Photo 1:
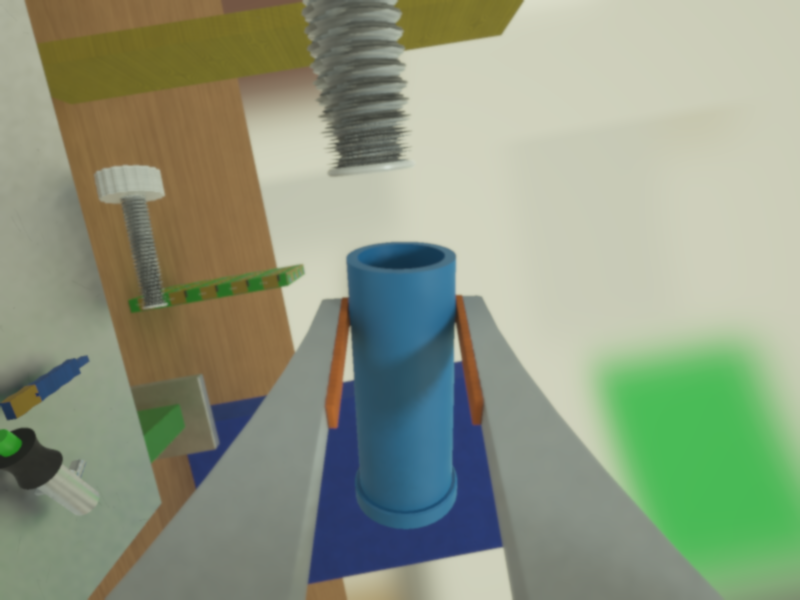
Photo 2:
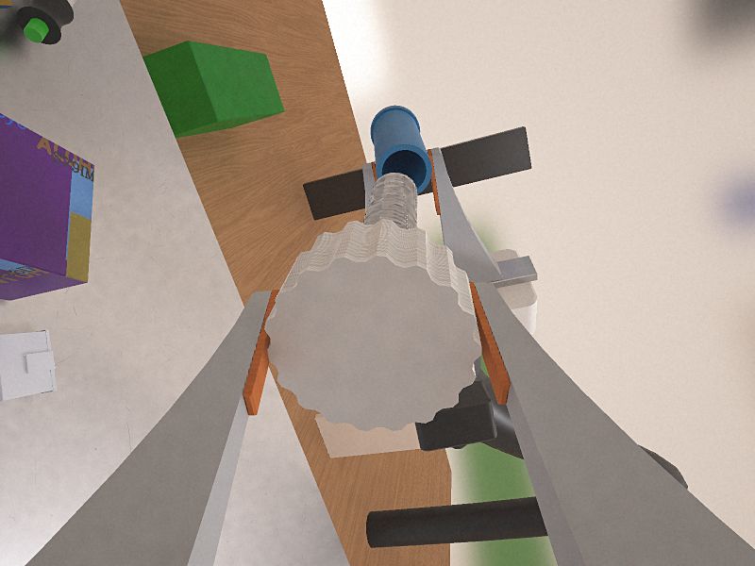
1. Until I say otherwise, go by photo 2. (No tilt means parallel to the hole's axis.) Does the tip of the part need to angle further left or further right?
Further left
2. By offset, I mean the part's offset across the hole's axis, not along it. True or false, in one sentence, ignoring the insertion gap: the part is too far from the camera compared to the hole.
True, it is too far from the camera.
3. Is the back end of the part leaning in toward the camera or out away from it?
toward
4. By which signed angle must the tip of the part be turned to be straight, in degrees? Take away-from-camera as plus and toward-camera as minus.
-5°
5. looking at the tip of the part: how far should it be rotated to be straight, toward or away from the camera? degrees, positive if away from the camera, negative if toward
-5°
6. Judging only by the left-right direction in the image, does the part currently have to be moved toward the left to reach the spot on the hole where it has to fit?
No
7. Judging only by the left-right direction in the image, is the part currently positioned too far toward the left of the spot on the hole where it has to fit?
Yes
